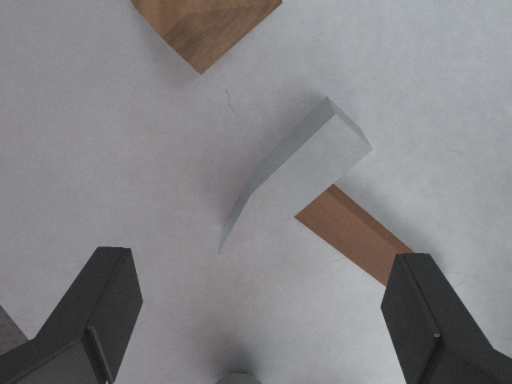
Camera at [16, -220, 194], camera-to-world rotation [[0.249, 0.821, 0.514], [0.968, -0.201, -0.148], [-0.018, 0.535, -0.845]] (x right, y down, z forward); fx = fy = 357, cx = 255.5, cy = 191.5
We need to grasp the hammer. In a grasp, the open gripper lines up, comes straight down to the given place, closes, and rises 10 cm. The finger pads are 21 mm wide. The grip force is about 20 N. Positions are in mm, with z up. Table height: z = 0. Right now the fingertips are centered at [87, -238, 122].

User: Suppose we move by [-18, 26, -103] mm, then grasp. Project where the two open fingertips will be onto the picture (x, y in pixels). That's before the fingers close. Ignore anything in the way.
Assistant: [233, 87] and [376, 89]

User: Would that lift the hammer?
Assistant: No

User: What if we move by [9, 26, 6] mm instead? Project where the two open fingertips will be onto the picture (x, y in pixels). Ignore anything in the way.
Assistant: [232, 297] and [492, 303]

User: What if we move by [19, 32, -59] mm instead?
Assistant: [263, 196] and [425, 199]
